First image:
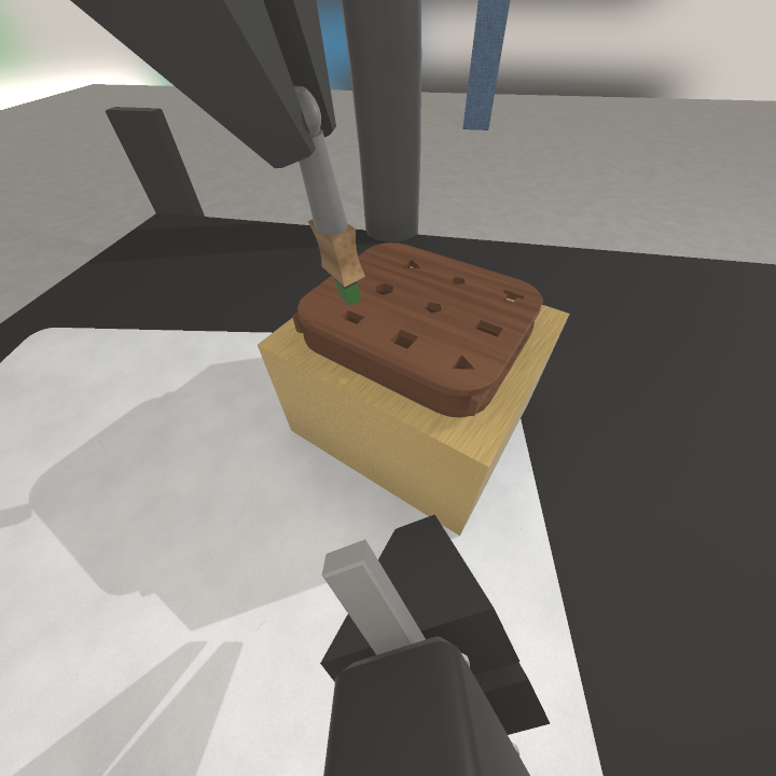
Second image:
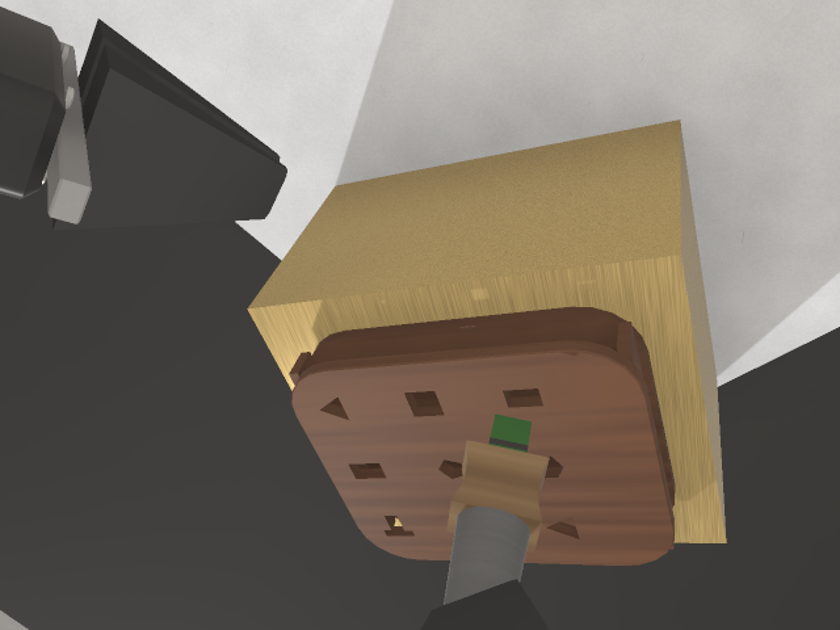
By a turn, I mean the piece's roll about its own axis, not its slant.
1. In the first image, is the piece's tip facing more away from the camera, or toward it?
away
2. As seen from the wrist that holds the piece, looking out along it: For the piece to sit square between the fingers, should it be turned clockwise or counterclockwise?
counterclockwise
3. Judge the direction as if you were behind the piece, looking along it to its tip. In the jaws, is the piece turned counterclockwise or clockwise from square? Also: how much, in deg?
clockwise, 32 degrees
